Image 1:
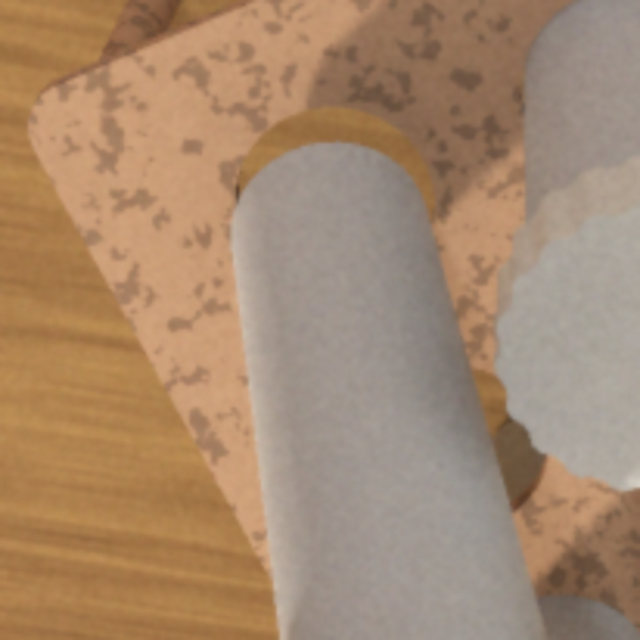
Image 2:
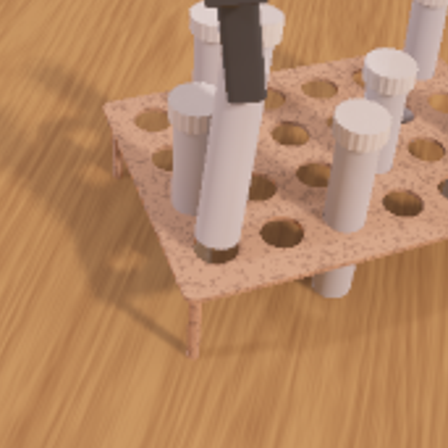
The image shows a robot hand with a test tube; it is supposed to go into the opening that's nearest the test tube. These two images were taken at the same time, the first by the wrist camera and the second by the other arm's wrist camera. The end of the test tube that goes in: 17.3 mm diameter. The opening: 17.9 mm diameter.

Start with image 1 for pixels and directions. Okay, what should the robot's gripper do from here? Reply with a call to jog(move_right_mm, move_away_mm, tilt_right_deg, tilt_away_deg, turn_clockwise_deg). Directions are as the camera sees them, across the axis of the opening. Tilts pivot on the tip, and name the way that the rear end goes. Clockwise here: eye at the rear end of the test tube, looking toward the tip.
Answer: jog(0.2, 0.0, -10, -3, 0)
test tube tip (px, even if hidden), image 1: [328, 227]
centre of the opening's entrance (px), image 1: [335, 202]
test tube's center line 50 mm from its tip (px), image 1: [397, 570]
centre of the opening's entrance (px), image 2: [216, 247]
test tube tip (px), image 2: [216, 237]
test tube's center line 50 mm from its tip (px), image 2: [235, 121]
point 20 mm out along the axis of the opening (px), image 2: [218, 209]
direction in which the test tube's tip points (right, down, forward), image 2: [-0.07, 0.85, 0.53]
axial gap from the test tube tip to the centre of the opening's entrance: 0.0056 m
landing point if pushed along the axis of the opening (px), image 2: [216, 247]
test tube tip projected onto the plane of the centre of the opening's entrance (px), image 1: [333, 201]

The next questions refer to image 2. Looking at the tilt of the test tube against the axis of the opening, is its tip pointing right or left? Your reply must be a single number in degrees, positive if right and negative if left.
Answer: -4.7

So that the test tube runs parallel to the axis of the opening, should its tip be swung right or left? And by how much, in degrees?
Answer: right, 4.7 degrees
